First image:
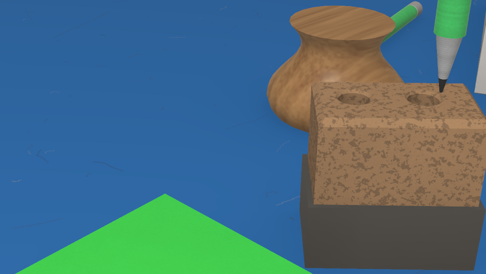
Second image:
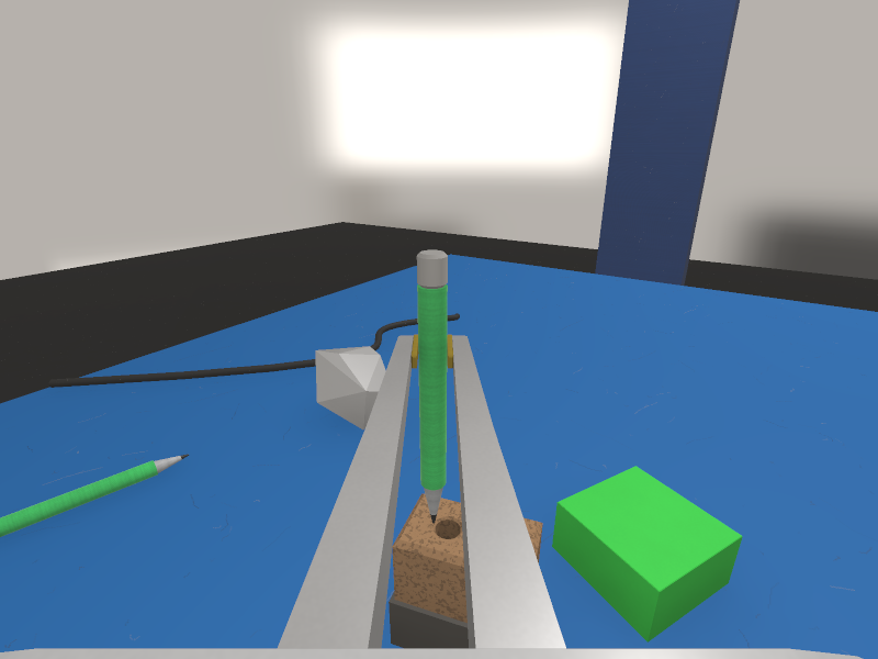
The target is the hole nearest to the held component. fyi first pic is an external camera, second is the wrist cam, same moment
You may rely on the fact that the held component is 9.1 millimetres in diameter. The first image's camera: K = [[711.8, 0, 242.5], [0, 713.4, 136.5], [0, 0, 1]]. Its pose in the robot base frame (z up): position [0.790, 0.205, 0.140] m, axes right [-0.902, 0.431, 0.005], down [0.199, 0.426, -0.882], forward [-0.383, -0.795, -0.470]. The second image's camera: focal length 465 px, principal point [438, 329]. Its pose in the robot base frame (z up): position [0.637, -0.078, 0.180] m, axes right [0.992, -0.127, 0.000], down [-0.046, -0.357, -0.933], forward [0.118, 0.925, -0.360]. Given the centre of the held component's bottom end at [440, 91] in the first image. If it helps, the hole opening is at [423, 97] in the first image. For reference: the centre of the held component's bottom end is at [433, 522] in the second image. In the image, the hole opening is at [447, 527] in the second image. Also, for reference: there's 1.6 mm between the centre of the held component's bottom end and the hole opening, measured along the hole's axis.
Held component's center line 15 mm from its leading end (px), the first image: [447, 44]
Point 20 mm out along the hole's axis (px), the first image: [432, 34]
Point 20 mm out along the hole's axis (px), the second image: [448, 483]
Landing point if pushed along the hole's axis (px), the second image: [433, 525]
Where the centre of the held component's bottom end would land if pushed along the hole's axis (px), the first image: [440, 96]

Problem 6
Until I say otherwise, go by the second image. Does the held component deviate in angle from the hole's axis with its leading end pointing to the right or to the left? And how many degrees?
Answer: 0°

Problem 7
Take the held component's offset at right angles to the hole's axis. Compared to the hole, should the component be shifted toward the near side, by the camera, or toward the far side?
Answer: Toward the near side, 0.7 mm.

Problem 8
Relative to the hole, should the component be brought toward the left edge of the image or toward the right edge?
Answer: It should be brought toward the right edge.

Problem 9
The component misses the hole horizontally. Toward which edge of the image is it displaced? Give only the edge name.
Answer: left
